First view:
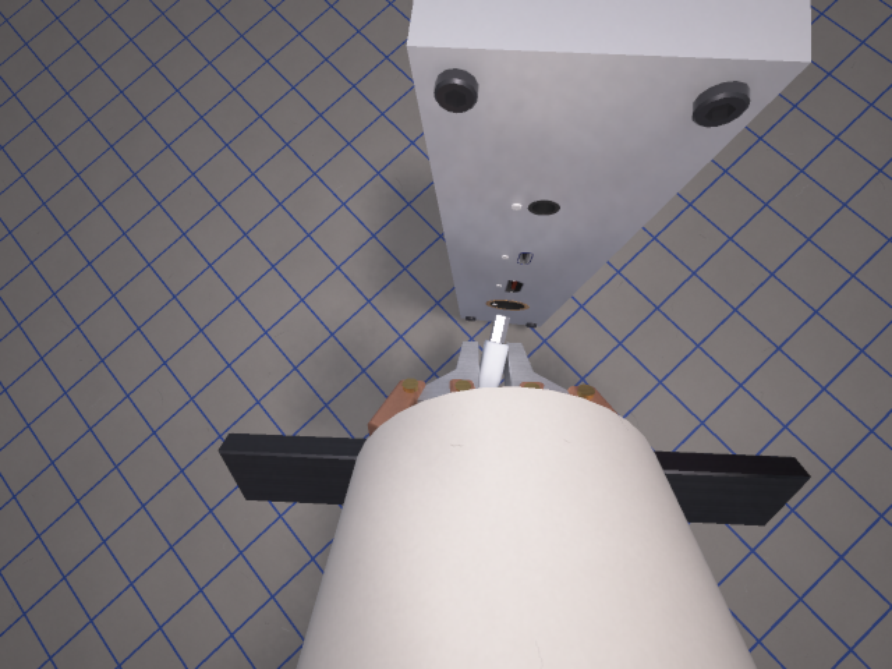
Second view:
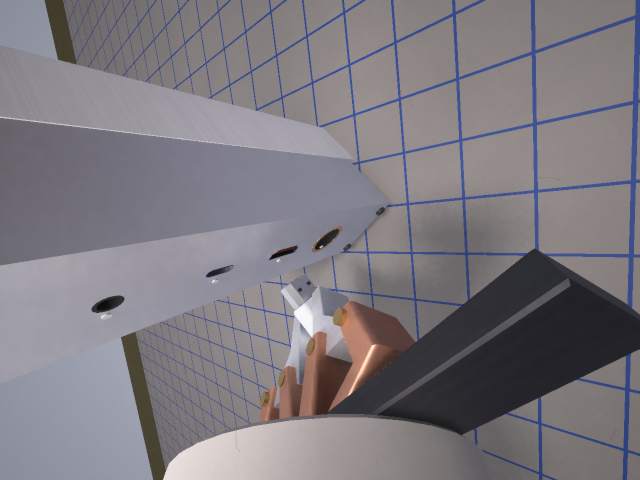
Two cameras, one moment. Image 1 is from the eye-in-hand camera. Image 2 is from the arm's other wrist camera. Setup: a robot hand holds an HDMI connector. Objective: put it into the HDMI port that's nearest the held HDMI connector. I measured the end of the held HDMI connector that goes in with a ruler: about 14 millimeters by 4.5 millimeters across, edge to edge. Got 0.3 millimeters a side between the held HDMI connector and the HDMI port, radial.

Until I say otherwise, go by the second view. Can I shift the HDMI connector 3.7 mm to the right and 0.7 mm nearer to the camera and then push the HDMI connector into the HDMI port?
Not yet. Tilt the HDMI connector's back end 10.7° nearer to the camera, pivoting on its tip. Then make that move, and slide it straight in.
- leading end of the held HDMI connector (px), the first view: [502, 316]
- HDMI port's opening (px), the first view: [514, 286]
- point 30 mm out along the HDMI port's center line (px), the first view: [505, 371]
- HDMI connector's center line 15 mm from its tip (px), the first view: [492, 359]
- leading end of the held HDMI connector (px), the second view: [294, 280]
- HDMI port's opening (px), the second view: [284, 251]
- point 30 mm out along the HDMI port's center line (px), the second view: [331, 313]
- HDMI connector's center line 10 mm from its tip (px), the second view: [310, 301]
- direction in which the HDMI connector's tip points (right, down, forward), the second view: [-0.63, -0.77, 0.11]
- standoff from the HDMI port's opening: 11.5 mm
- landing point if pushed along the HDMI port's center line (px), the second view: [277, 257]
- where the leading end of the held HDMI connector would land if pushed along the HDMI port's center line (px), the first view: [505, 284]
